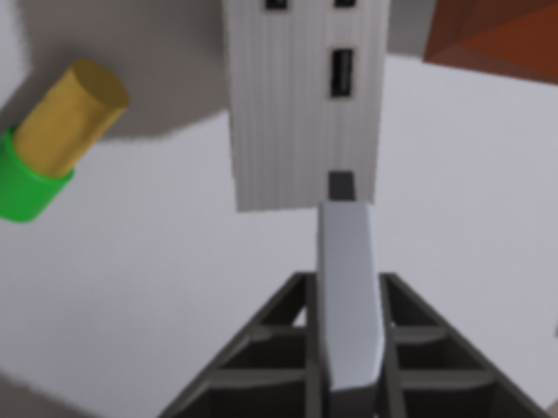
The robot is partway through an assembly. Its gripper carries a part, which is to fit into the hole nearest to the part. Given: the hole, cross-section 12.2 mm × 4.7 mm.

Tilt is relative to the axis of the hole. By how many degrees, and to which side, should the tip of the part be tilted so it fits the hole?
6.1° to the left

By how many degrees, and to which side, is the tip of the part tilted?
6.1° to the right

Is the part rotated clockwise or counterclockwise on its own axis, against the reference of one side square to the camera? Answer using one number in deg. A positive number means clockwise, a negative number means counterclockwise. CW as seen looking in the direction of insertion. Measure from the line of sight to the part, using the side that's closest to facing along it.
4.5

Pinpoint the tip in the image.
x=339, y=197

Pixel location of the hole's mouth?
x=341, y=73

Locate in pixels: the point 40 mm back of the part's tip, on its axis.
x=349, y=378

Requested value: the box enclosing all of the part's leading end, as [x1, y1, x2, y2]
[326, 169, 354, 223]

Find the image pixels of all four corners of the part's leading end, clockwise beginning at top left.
x=328, y=169, x=354, y=170, x=350, y=223, x=326, y=223

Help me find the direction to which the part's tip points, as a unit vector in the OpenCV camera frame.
[-0.01, -0.58, 0.81]

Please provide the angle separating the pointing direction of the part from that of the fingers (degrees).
0.0°

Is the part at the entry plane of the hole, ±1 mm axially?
No

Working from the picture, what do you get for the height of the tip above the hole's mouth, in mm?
42.1 mm

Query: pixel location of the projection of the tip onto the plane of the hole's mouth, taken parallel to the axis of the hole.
x=312, y=78

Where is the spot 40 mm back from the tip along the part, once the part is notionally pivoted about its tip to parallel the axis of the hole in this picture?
x=380, y=376
